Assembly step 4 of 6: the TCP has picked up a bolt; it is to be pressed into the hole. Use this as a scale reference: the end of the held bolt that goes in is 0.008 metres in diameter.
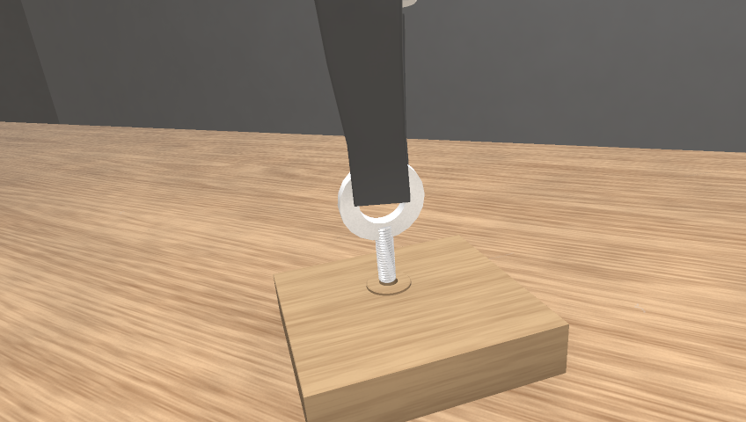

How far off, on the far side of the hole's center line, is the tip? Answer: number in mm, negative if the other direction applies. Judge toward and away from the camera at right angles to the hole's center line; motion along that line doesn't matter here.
1
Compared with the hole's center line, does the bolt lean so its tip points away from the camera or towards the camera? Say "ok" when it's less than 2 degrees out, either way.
Away
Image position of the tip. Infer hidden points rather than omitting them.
(387, 277)
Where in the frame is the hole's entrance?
(388, 281)
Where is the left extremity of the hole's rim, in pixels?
(379, 281)
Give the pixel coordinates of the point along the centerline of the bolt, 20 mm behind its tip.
(384, 240)
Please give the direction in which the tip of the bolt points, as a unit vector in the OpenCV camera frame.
[0.08, 0.86, 0.50]
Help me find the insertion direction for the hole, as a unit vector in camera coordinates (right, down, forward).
[0.09, 0.93, 0.36]
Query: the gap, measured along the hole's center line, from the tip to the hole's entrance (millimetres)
1
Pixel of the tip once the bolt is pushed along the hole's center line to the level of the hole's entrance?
(387, 279)
